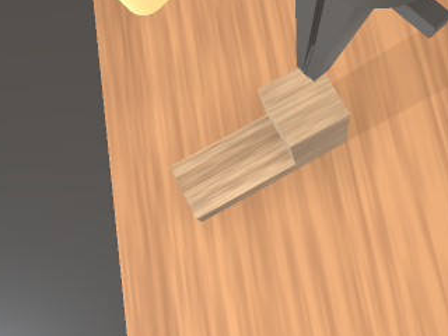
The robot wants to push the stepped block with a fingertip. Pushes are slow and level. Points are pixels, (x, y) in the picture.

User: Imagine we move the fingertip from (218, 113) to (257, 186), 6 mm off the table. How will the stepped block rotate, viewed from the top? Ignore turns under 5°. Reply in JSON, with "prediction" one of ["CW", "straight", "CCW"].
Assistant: {"prediction": "CCW"}
